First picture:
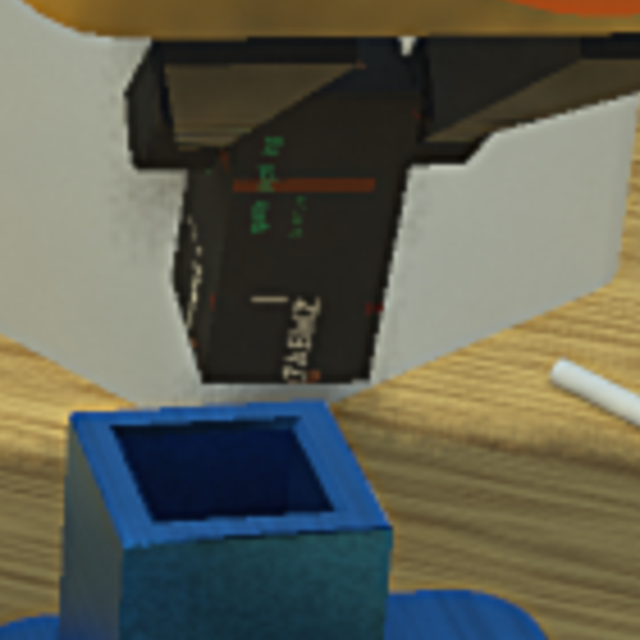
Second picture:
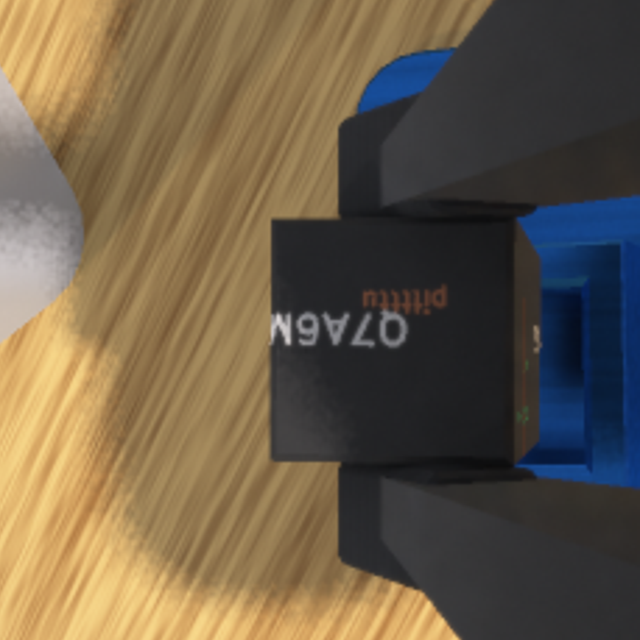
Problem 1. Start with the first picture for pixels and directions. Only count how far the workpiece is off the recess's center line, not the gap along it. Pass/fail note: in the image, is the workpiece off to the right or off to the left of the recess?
Off to the right
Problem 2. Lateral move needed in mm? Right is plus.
-4 mm
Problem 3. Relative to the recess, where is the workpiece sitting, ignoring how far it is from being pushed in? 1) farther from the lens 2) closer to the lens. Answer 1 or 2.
1
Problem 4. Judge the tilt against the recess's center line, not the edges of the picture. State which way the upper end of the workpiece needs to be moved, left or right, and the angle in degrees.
Left, 4 degrees
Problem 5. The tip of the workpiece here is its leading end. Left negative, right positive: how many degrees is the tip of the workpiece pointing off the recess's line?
-4°
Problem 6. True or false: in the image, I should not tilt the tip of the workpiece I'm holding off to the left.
True
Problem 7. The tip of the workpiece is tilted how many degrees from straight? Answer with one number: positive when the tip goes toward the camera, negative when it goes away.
-10°
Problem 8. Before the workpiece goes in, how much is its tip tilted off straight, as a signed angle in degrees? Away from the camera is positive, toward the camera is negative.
+10°
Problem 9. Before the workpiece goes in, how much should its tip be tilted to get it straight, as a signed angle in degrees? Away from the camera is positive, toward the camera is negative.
-10°
